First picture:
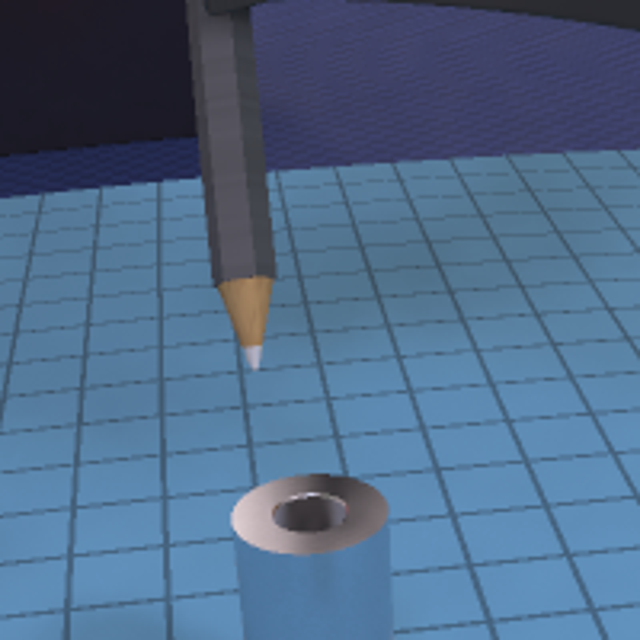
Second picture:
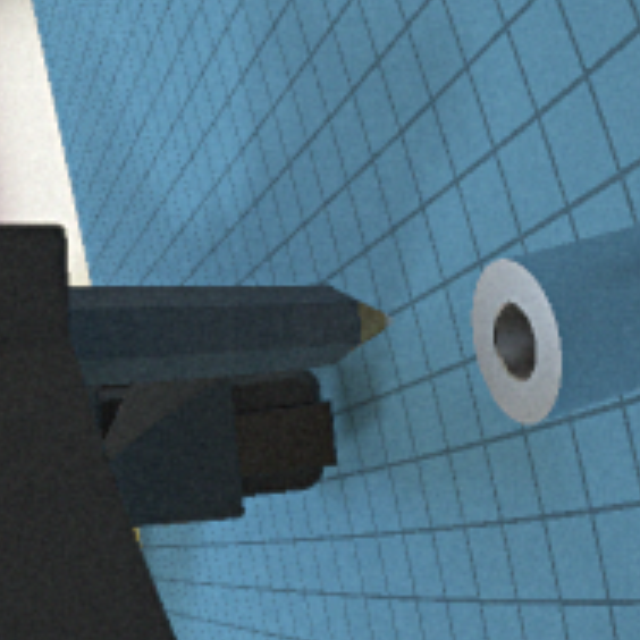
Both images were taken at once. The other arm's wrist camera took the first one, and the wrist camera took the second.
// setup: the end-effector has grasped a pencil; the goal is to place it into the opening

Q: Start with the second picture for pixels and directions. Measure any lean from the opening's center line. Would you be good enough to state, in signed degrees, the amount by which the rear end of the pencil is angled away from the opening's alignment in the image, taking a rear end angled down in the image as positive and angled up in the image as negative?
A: -4°
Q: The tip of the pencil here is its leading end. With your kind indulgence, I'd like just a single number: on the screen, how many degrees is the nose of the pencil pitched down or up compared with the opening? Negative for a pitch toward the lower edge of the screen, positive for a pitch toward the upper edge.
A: -4°
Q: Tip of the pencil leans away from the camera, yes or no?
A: Yes
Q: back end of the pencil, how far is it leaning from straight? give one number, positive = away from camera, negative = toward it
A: -32°
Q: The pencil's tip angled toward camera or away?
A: away
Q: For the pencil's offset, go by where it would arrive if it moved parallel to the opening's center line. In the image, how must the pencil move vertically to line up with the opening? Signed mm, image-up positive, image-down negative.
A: -7.2 mm
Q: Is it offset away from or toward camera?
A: Toward
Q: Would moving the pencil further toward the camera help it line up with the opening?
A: No
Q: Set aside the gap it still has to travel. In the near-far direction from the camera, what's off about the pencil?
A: It's too near the camera.
